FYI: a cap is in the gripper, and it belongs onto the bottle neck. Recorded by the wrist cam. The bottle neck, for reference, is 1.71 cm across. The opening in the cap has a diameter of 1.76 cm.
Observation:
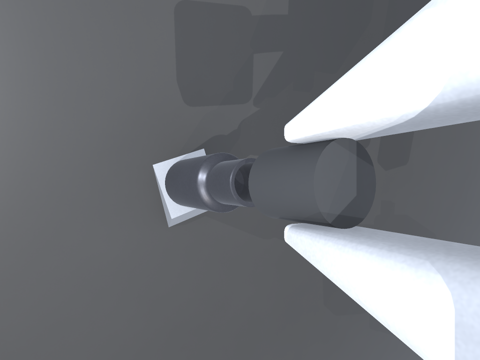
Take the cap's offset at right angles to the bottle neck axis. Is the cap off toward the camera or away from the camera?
away from the camera
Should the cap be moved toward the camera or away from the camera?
toward the camera
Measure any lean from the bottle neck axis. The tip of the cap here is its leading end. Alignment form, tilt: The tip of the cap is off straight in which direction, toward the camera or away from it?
The tip is off straight by 2° toward the camera.
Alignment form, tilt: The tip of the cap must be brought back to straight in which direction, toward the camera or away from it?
The tip must be brought back 2° away from the camera.
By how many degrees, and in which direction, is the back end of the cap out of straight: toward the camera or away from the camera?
2°, away from the camera
